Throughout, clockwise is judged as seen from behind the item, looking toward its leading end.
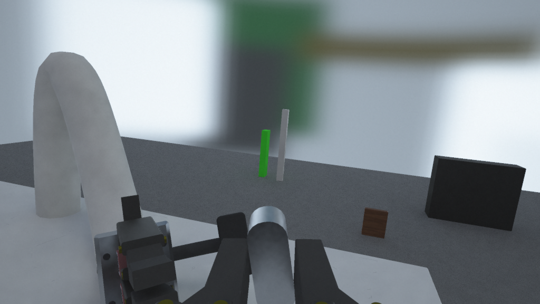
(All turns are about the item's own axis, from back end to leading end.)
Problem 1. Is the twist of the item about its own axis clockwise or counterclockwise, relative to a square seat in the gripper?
Counterclockwise

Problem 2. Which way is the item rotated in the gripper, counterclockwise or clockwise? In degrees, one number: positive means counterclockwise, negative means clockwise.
+8
